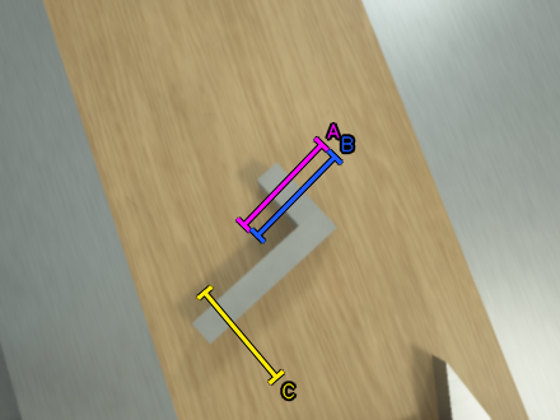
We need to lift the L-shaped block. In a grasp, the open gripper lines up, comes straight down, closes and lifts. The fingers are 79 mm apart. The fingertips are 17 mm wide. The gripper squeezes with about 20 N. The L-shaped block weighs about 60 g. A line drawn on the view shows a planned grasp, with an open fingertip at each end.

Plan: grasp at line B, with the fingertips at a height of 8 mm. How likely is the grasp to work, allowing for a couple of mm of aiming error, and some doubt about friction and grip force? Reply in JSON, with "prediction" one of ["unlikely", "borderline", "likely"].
{"prediction": "likely"}
